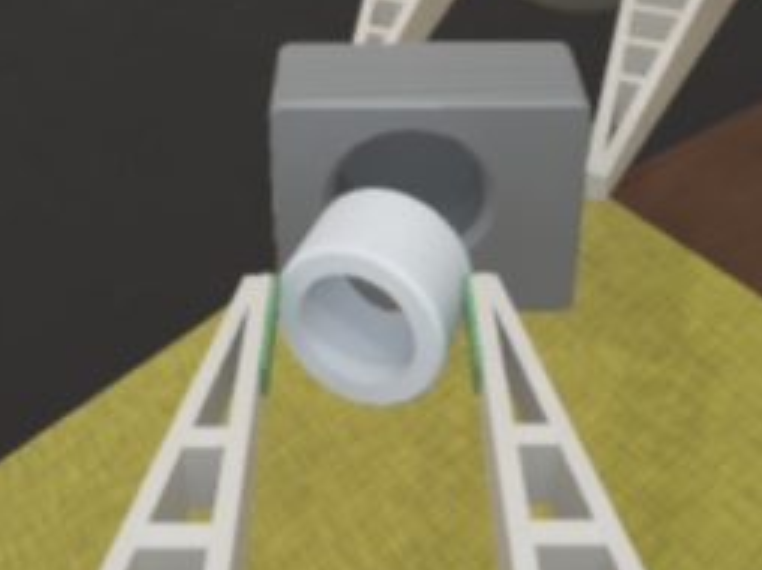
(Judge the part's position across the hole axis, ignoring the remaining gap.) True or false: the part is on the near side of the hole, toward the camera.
True
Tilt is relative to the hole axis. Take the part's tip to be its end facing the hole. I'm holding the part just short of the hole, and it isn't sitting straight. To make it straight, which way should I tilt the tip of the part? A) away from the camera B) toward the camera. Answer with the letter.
B
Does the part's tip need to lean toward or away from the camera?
It needs to lean toward the camera.
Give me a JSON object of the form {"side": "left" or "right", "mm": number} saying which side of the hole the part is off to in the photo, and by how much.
{"side": "left", "mm": 3.8}
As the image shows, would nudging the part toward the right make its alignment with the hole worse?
No
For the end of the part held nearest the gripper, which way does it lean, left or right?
left
